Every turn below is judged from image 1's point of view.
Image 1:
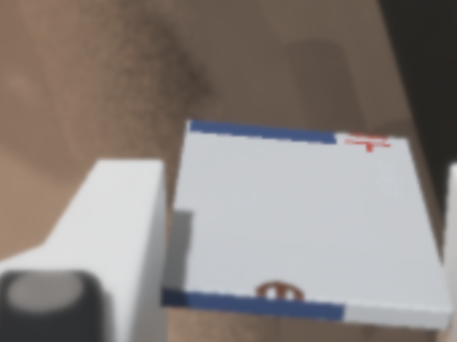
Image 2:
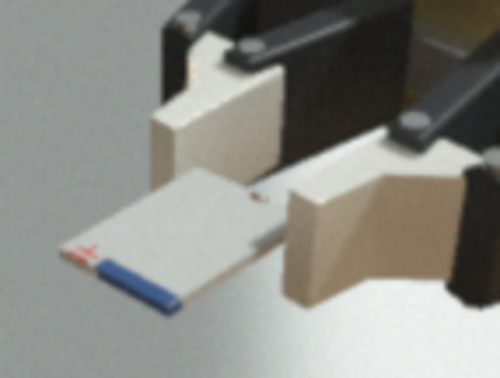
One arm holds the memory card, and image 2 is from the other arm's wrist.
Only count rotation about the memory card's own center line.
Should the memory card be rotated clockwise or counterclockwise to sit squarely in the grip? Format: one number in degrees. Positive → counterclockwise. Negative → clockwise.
5
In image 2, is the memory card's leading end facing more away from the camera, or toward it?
Toward
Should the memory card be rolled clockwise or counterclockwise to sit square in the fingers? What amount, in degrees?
5° counterclockwise
